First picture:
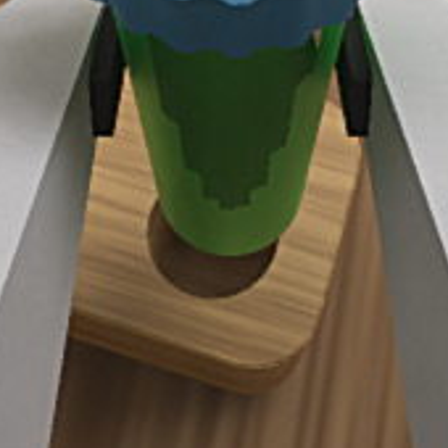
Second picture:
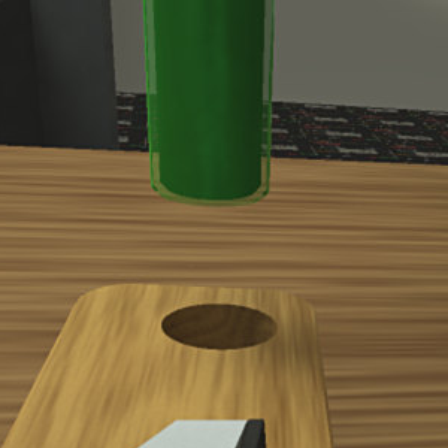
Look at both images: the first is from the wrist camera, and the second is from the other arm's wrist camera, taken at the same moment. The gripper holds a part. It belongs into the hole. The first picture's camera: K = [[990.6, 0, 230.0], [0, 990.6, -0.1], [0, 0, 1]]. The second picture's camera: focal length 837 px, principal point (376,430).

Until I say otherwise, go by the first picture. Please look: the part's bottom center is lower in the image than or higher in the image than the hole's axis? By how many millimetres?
1 mm higher
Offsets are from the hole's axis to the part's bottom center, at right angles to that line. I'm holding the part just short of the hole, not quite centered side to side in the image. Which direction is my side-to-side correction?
Leftward.
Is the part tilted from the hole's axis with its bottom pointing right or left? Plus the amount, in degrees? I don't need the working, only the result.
0 degrees
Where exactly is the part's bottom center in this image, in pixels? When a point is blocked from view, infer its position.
(230,184)
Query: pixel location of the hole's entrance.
(213,230)
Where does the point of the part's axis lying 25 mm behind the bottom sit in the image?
(230,127)
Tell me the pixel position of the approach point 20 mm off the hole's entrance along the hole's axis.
(211,199)
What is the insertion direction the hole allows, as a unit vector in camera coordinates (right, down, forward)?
[0.00, 0.45, 0.90]
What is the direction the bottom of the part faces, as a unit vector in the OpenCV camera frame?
[0.00, 0.45, 0.90]
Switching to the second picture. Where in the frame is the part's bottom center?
(210,192)
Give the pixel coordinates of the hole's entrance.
(219,325)
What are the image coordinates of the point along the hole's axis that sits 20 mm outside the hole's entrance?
(219,224)
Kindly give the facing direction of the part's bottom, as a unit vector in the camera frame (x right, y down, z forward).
[-0.09, 0.86, 0.50]
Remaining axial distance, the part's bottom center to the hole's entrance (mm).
25 mm
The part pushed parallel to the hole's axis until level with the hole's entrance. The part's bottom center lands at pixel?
(211,319)
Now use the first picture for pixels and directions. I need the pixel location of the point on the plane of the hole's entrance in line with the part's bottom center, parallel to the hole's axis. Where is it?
(230,225)
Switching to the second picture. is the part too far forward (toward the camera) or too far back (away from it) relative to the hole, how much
too far back, 3 mm
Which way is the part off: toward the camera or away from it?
Away from the camera, 3 mm.
